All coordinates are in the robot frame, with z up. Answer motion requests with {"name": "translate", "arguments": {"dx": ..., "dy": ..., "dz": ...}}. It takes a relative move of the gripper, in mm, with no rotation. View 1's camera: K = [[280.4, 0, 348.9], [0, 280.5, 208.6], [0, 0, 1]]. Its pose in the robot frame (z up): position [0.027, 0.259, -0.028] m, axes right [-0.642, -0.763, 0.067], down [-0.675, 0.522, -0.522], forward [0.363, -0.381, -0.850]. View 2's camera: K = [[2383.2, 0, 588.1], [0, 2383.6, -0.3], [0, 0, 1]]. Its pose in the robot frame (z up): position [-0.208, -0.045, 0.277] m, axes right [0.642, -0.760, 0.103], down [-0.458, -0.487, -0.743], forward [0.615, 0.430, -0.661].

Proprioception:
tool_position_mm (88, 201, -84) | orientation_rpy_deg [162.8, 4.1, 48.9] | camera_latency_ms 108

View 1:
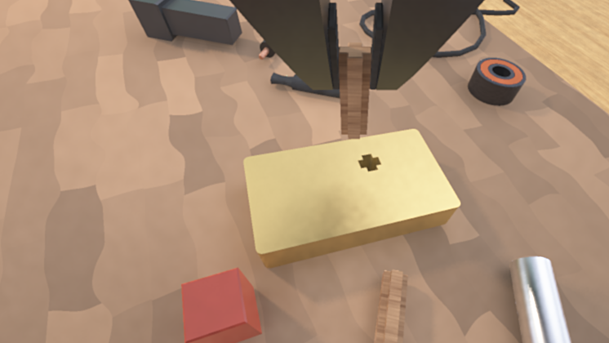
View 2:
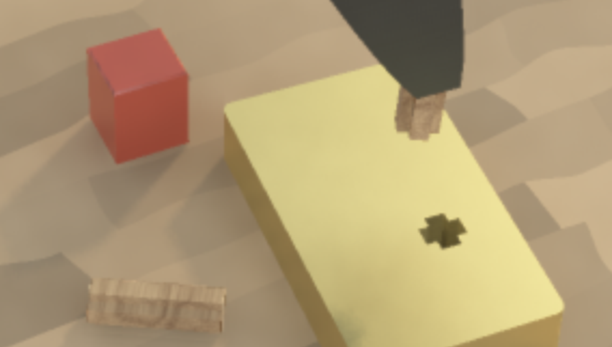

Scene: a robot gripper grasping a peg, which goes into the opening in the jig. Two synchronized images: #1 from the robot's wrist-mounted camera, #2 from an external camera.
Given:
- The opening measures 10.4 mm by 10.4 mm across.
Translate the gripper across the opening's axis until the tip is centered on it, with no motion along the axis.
{"name": "translate", "arguments": {"dx": -1, "dy": -11, "dz": 0}}
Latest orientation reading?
[162.8, 4.1, 48.9]
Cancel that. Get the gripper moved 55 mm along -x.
{"name": "translate", "arguments": {"dx": -55, "dy": 0, "dz": 0}}
